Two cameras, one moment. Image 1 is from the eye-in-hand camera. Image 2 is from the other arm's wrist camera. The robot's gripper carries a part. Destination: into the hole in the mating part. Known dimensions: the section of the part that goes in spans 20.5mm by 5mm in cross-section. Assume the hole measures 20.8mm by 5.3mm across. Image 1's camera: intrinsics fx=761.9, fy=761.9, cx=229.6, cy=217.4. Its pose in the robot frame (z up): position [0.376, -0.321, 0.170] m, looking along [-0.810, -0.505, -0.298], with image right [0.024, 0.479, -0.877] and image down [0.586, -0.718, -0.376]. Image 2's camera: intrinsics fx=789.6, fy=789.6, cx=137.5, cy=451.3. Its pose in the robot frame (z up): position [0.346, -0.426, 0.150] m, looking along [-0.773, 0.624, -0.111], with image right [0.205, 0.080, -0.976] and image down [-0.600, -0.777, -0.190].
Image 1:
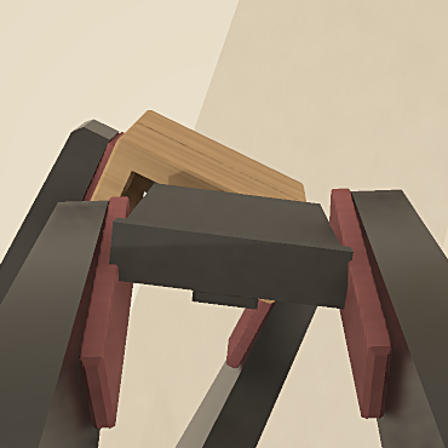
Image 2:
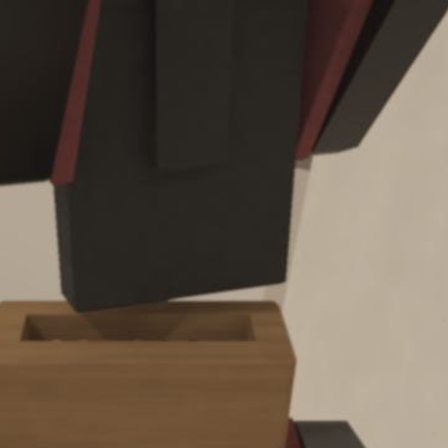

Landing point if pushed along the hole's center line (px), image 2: (174,307)
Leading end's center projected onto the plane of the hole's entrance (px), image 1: (235,208)
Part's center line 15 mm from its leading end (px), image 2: (175,117)
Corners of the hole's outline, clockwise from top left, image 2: (26,314), (249,314), (256,341), (19,341)
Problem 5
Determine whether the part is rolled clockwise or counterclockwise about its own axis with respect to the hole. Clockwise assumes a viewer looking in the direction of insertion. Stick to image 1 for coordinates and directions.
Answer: Counterclockwise
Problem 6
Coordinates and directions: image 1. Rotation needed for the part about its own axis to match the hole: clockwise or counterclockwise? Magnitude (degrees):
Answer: 19.0° clockwise
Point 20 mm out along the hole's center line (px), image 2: (138,89)
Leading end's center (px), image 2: (174,290)
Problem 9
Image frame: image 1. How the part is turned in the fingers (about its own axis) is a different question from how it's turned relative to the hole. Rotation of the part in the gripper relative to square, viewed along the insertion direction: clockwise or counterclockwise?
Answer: Clockwise
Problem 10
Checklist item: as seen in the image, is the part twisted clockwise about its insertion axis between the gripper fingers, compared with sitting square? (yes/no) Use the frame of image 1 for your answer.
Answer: Yes
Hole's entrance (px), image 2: (138,327)
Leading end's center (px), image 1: (234,212)
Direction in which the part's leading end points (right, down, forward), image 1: [0.03, -0.20, 0.98]
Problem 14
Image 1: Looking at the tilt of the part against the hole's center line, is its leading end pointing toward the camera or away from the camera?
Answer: Away
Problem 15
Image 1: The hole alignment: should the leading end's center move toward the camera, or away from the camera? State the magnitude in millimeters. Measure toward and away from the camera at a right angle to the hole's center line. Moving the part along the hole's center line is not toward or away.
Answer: 3.1 mm away
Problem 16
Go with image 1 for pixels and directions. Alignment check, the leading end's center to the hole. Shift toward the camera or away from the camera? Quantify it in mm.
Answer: 3.1 mm away
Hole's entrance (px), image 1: (197,224)
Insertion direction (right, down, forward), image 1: [0.05, -0.29, 0.96]
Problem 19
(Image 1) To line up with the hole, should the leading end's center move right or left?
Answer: Left
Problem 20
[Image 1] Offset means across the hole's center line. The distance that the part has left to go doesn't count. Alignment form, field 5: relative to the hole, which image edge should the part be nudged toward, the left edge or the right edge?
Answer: Left edge
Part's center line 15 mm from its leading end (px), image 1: (232,240)
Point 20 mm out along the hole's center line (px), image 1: (180,282)
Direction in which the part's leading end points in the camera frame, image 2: [0.02, 0.86, 0.52]
